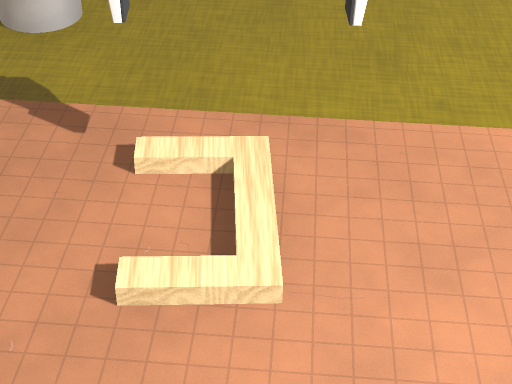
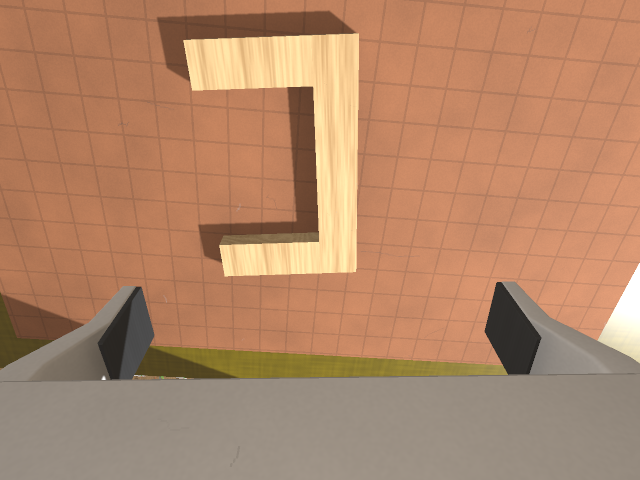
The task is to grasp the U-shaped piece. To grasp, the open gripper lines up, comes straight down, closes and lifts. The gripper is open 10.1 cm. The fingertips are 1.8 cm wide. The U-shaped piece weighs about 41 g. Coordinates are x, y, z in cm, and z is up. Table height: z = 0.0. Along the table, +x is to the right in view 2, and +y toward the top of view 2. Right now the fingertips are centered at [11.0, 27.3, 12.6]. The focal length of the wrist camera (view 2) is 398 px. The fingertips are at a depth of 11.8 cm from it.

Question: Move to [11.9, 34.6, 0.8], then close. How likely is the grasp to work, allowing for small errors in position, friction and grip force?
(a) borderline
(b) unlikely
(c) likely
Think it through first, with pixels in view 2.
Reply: Open fingertips: [228, 29] and [442, 27]
Their height above the table: 0.8 cm
Way in: a finger hits the U-shaped piece at [226, 38].
Answer: b
